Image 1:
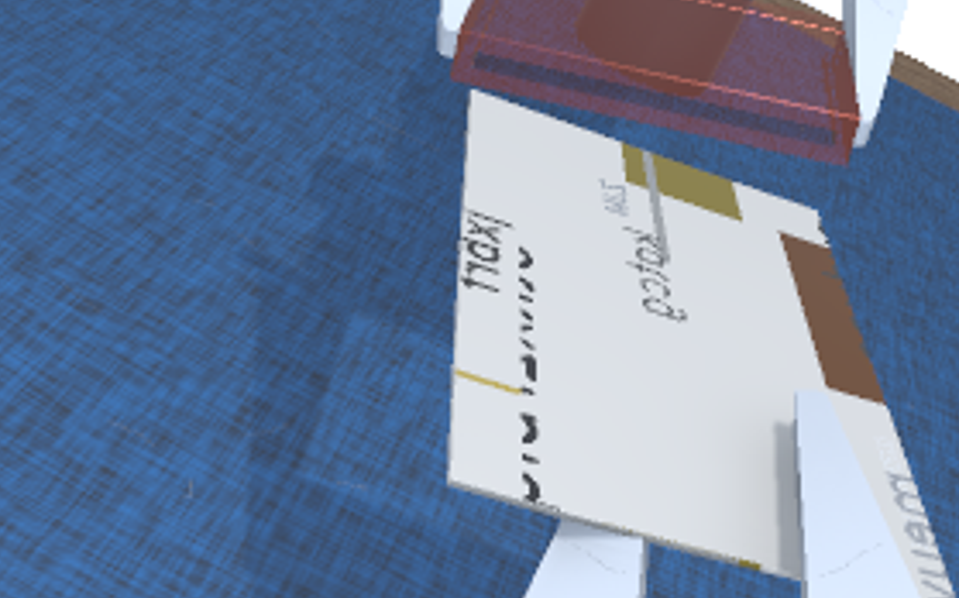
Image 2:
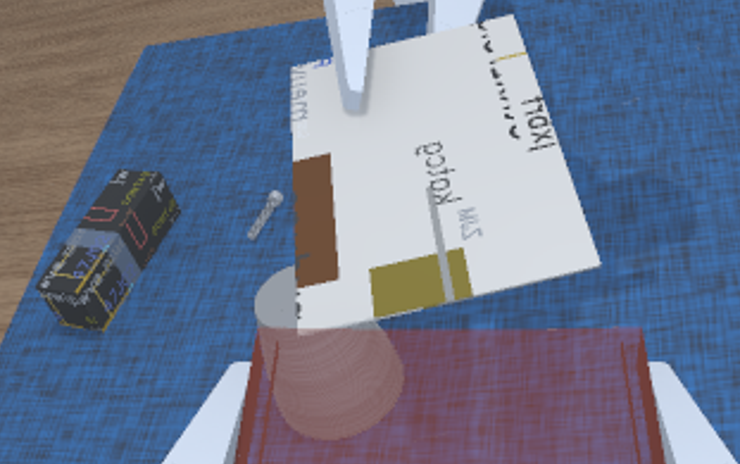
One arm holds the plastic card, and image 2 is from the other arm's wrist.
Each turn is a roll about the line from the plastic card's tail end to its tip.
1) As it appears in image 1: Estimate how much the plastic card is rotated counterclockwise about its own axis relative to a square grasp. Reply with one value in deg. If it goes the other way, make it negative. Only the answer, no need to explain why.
-24

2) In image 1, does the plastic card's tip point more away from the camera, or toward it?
Away
